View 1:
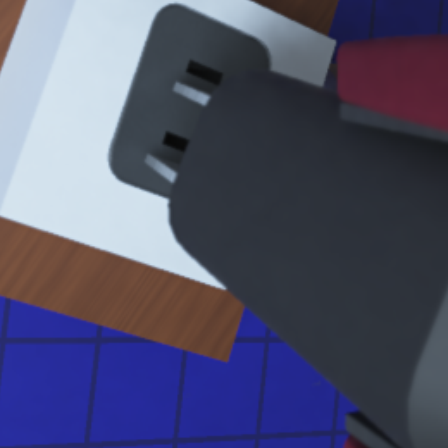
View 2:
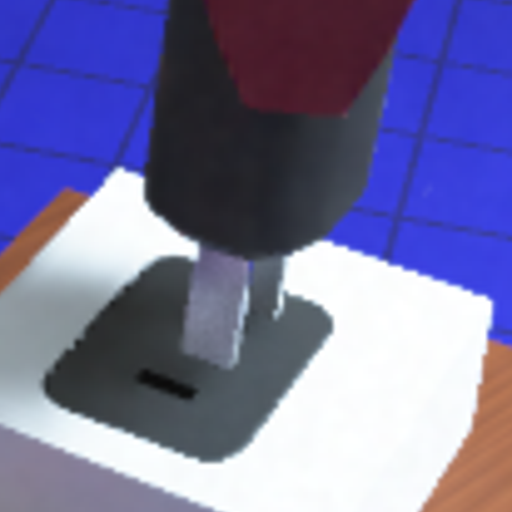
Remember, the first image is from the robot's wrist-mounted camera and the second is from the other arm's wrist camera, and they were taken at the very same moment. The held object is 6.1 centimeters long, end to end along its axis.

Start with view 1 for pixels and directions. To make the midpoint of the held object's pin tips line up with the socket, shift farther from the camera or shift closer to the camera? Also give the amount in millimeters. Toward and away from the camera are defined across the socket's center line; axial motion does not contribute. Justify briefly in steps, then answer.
View 1: tip at (175, 127), socket at (193, 108)
View 2: tip at (230, 333), socket at (191, 353)
Let g be the gap along the axis, d the offset away from view 1's camera, and s the offset downward in view 1
s ≈ 3.9 mm
In view 1 it looks -2.1 mm out along the axis: 0.58 g + 0.81 d - 0.02 s = -2.1
In view 2 it looks 4.4 mm across the axis (right is positive): -0.94 d + 0.34 s = 4.4
Solving: g = 1.1 mm, d = -3.3 mm
So: Farther, 3.3 mm
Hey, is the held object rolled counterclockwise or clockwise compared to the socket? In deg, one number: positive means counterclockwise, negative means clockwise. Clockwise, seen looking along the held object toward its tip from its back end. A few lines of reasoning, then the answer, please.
Across its tip, its midline runs from (159, 166) to (191, 87)
Matched to the socket, that would run from (158, 166) to (191, 87)
So it's rolled about 1° counterclockwise
So: 1
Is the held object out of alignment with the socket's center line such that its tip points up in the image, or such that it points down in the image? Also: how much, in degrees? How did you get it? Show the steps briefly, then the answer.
Tip at (175, 127)
30 mm back along its center line: (299, 198)
If it were straight, that would be at (314, 170)
The difference has a component of 31.4 px down in the image
At about 8.17 px/mm, that's 31.4 / 8.17 = 3.8 mm
Its back end leans asin(3.8 / 30) = 7° that way, so its tip points up in the image
So: Up, 7°
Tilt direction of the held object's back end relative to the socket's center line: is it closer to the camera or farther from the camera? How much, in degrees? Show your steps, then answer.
Tip at (175, 127)
30 mm back along its center line: (299, 198)
If it were straight, that would be at (314, 170)
The difference has a component of 7.3 px closer to the camera
At about 6.59 px/mm, that's 7.3 / 6.59 = 1.1 mm
Its back end leans asin(1.1 / 30) = 2° that way, so its tip points farther from the camera
So: Closer, 2°
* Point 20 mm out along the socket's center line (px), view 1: (278, 129)
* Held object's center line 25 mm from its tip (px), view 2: (262, 149)
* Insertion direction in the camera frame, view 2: [-0.08, 0.75, 0.66]
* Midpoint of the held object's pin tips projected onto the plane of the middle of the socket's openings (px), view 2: (230, 341)
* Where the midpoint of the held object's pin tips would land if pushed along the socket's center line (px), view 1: (171, 125)
